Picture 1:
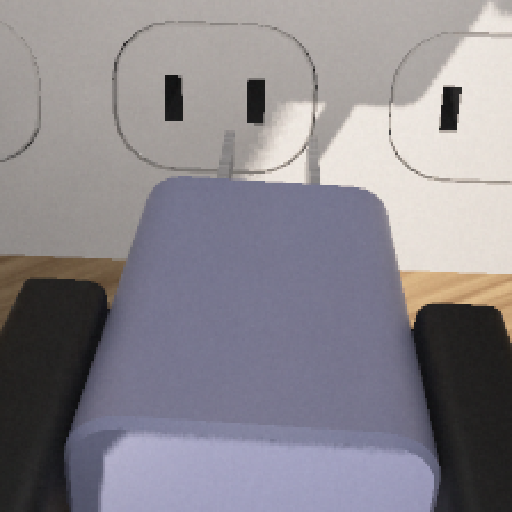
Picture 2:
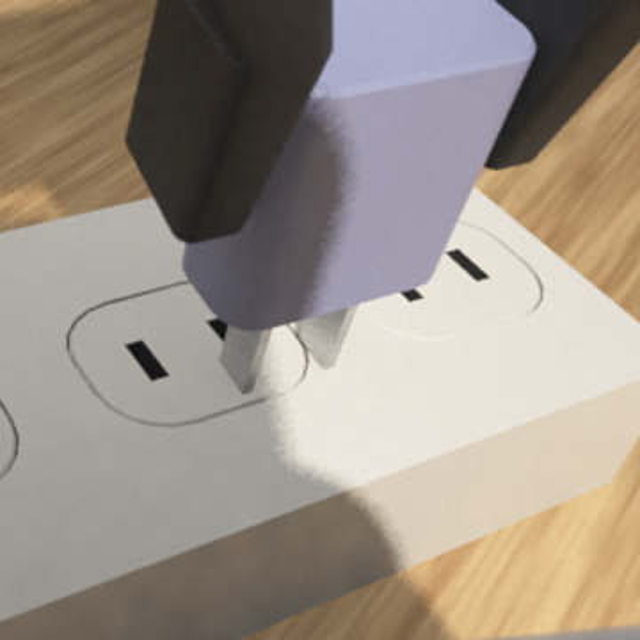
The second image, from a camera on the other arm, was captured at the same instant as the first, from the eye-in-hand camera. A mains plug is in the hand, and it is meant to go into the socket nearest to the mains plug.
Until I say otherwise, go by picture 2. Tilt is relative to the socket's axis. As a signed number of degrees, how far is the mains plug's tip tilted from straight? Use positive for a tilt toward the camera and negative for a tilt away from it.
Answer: -4°
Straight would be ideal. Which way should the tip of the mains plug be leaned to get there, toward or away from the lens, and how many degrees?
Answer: Toward the lens, 4°
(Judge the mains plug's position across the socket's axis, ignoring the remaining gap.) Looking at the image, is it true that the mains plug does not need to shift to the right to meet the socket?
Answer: Yes
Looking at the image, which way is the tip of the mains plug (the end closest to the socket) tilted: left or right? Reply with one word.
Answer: left
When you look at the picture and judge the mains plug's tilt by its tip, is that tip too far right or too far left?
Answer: The tip is too far left.
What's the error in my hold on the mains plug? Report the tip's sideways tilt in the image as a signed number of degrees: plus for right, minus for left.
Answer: -2°
